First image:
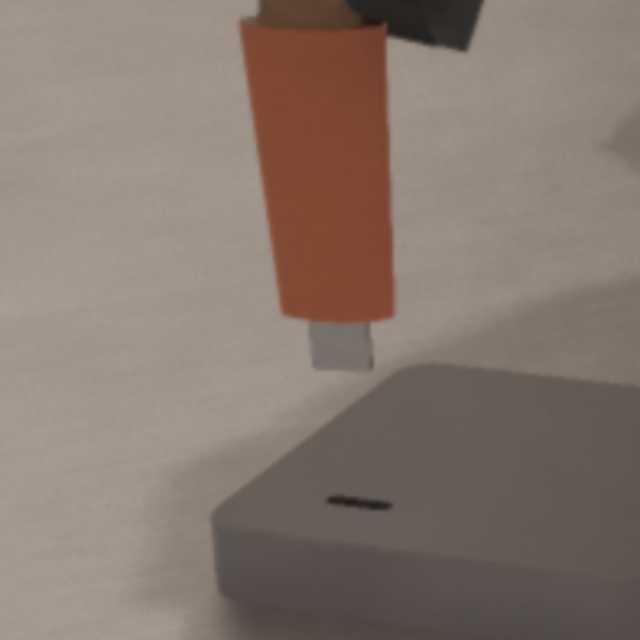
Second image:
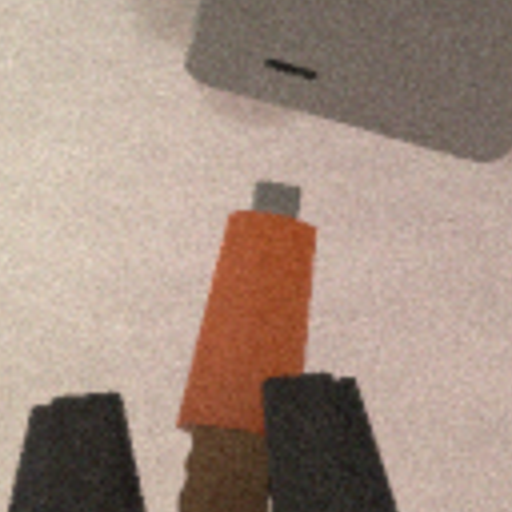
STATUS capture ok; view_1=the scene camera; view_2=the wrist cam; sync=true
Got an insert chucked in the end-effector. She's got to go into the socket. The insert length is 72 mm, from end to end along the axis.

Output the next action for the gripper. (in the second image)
Turn the insert 10° clockwise, as seen from its tail end. Shift the insert 0.9 mm left and 3.6 mm towards the camera. Then slide it straight in.
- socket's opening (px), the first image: (359,503)
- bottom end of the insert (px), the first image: (342,369)
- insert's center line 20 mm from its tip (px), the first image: (323,156)
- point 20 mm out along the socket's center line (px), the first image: (341,301)
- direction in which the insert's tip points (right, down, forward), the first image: [0.02, 0.92, 0.39]
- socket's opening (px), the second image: (291,69)
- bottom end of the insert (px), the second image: (278,185)
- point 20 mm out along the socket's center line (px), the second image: (267,205)
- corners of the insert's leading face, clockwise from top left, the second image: (256,178), (302,186), (301,191), (255,183)
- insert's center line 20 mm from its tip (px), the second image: (253,335)
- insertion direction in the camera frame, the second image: [0.16, -0.88, 0.44]
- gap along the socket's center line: 14.8 mm
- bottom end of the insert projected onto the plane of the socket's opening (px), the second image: (295,87)
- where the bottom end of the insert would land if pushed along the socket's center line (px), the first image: (356,519)
